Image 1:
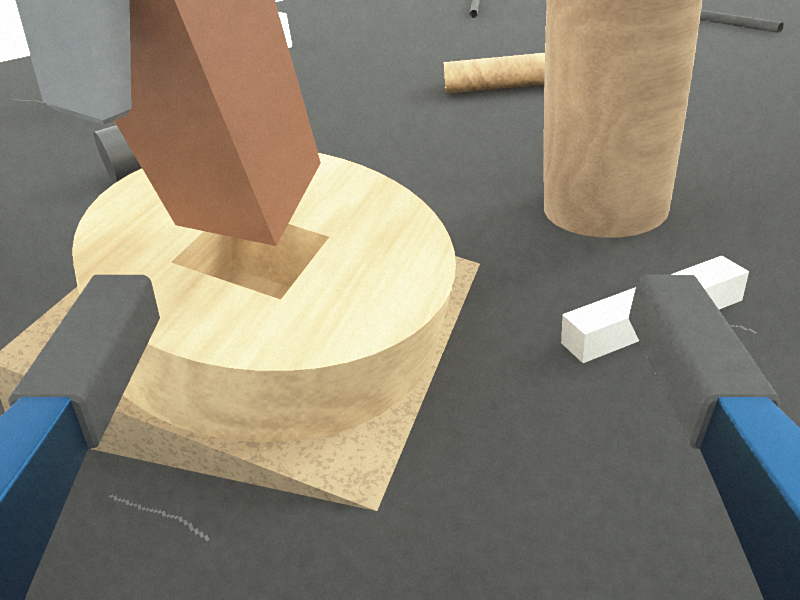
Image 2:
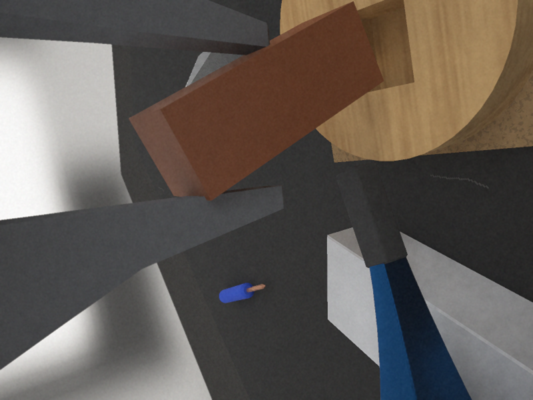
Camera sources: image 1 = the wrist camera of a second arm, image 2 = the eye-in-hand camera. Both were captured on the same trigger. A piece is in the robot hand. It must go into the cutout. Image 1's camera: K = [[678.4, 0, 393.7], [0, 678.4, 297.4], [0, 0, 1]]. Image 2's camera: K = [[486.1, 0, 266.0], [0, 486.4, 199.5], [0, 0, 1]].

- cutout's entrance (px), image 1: (254, 248)
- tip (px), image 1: (249, 193)
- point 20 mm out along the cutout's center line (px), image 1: (255, 160)
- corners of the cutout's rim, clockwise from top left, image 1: (170, 262), (231, 205), (329, 236), (280, 299)
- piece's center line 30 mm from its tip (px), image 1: (192, 58)
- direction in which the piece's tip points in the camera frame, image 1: [0.12, 0.56, 0.82]
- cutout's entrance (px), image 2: (373, 48)
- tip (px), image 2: (341, 50)
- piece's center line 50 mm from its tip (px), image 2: (193, 141)
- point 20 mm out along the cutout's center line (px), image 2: (325, 51)
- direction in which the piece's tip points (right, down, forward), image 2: [0.73, -0.54, 0.42]
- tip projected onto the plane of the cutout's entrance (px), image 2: (369, 49)
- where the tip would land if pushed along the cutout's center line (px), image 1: (249, 246)

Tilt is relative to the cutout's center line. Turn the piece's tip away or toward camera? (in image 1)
toward

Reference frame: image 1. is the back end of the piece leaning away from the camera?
no

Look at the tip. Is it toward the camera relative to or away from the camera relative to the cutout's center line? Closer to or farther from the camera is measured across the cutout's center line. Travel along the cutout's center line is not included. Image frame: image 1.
away

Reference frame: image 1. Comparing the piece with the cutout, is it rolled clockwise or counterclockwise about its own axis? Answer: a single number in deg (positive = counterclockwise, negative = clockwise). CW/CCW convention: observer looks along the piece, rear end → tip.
0

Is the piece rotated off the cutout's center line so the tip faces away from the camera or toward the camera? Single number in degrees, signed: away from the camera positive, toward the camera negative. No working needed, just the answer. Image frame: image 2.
-5

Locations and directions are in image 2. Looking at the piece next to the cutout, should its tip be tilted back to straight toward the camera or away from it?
Its tip should be tilted back away from the camera.
